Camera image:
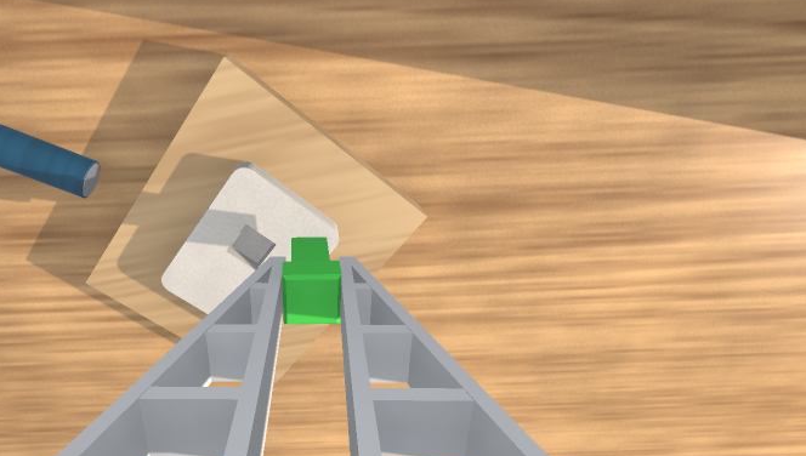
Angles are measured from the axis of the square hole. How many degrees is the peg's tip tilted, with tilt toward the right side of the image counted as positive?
-1.7°
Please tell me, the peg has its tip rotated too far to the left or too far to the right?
Too far to the left.
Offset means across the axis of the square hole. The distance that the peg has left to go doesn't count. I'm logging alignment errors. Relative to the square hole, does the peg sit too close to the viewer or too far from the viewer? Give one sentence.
It sits too close to the viewer.
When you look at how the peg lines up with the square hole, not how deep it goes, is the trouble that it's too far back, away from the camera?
No
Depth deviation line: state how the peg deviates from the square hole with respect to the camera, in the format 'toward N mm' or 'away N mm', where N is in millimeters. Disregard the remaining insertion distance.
toward 6 mm
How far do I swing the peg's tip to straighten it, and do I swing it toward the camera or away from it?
1.8°, away from the camera
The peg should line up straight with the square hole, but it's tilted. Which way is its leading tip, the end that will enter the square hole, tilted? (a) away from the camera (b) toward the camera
b
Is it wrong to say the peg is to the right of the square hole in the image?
No
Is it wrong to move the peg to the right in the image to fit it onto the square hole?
Yes
